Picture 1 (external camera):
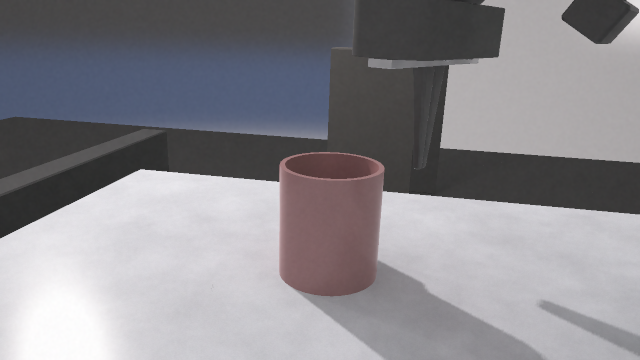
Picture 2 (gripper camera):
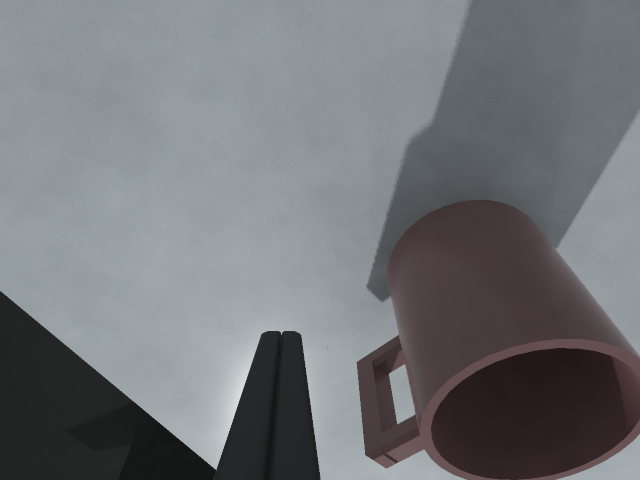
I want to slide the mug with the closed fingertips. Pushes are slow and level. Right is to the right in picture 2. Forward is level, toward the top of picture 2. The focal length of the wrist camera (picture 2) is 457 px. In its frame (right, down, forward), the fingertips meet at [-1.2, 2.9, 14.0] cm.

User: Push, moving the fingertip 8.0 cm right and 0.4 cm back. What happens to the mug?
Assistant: It slides, and turns clockwise by about 40° (seen from above).

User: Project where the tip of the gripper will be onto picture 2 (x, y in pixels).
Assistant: [539, 344]

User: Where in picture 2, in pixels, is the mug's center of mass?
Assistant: [475, 328]

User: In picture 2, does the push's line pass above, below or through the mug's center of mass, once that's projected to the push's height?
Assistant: Above it

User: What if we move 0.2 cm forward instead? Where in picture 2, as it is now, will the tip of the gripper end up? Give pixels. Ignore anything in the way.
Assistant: [281, 329]

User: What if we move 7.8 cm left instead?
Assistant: [26, 336]
